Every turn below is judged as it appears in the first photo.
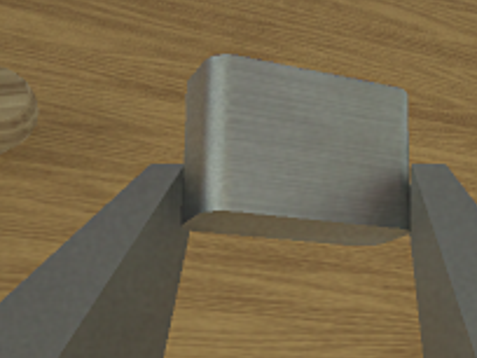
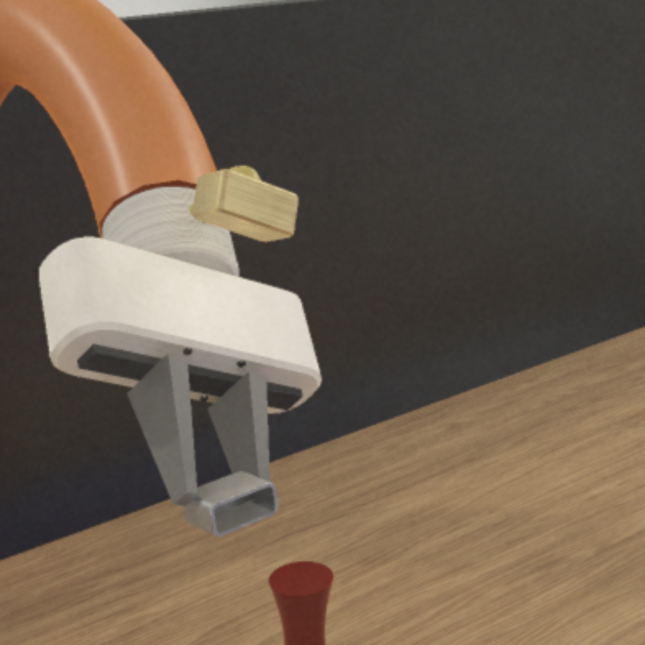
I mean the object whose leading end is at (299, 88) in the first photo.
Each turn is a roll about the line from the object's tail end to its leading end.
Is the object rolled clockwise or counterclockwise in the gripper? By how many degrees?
26 degrees clockwise
